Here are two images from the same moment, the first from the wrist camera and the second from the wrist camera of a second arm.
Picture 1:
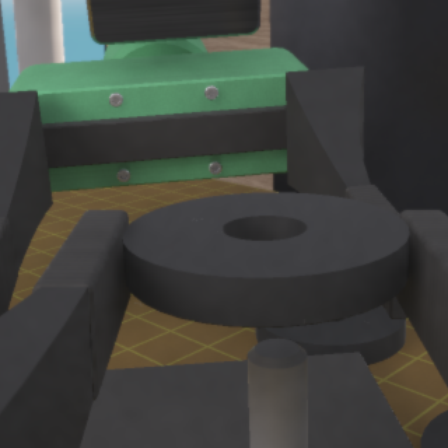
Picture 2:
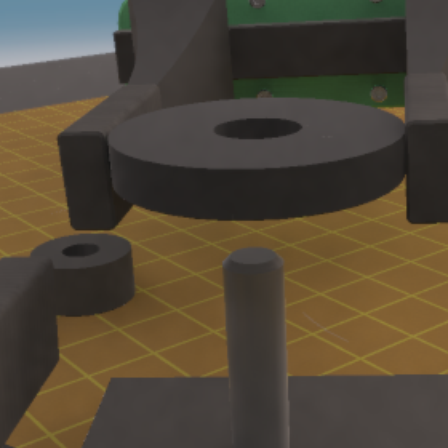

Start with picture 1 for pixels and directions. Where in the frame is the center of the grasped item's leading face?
[265, 270]

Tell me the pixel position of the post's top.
[277, 348]

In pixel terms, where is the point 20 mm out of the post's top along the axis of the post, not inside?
[275, 243]

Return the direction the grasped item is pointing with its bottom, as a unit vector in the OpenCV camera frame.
[0.03, 0.97, 0.26]

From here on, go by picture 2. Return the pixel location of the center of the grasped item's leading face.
[259, 173]

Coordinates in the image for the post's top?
[252, 255]

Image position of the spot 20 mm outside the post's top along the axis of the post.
[247, 144]

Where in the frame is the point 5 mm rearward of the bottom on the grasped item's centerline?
[258, 145]

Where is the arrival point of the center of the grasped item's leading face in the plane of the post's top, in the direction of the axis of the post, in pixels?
[262, 256]

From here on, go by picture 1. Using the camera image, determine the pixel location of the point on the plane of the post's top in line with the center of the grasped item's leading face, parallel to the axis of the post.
[267, 347]

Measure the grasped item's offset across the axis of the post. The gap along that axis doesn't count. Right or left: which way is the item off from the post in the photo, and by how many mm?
Left, 1.8 mm

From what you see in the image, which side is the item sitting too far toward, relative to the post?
The left

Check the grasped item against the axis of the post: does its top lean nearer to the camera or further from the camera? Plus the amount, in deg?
0°

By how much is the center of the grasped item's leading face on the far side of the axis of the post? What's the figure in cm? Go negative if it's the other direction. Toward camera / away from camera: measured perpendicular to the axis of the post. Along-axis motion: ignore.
0.01

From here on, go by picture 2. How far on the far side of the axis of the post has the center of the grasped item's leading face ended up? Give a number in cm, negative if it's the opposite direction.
-0.05
